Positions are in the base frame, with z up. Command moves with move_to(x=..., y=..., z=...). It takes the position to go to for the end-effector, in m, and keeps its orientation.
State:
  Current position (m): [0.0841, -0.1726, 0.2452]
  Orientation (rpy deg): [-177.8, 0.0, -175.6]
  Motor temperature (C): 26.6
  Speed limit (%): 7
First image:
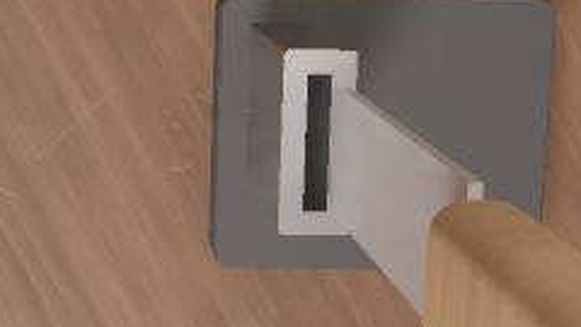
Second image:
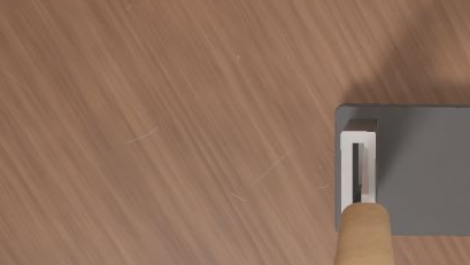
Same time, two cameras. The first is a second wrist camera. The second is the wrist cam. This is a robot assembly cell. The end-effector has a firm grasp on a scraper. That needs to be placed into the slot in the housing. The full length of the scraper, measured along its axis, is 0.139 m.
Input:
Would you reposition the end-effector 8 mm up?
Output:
move_to(x=0.0841, y=-0.1726, z=0.2532)
